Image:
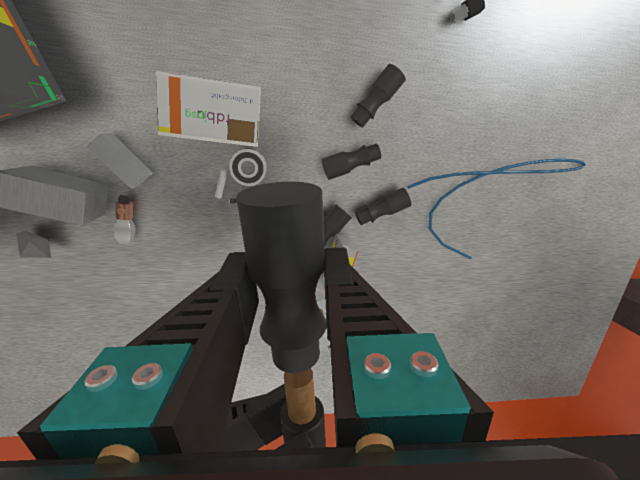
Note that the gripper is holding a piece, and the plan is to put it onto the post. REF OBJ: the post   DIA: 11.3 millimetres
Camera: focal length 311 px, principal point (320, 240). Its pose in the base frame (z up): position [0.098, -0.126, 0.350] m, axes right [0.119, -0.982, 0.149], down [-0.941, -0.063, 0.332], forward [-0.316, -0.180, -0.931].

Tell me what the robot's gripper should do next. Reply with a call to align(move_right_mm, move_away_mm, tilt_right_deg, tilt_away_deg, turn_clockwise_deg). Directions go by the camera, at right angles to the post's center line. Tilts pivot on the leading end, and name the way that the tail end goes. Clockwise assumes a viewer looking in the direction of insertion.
align(0.0, 0.0, 0, 0, 0)
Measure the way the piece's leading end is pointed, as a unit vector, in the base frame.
[-0.98, -0.18, -0.09]
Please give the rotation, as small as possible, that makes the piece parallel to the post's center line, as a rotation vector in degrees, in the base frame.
[0, 0, 0]
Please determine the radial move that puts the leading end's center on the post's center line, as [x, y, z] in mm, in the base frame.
[0.0, 0.0, 0.0]
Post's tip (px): (298, 375)
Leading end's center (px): (296, 354)
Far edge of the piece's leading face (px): (294, 338)
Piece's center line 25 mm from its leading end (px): (290, 298)
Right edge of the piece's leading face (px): (319, 351)
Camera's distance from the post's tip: 13.0 cm
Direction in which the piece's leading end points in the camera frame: [0.04, 0.90, 0.43]
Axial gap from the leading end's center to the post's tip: 0.0106 m
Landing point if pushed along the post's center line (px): (298, 375)
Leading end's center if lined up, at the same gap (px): (296, 354)
